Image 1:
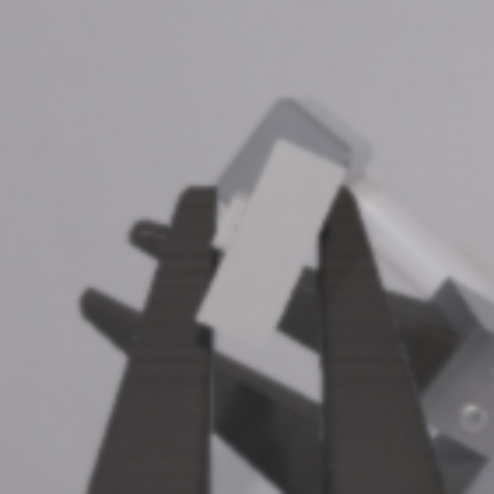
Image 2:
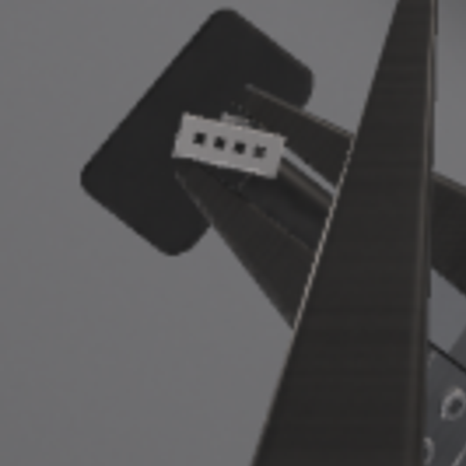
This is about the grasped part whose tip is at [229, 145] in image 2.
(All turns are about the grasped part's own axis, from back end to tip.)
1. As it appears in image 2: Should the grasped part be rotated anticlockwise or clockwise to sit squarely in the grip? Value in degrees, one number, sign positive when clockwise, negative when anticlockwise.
24.5
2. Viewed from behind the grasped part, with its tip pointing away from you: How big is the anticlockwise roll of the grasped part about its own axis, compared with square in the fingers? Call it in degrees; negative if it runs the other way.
-24.5
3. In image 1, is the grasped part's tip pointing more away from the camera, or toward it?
Away
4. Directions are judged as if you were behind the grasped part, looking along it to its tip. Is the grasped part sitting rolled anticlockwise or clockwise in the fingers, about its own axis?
Clockwise
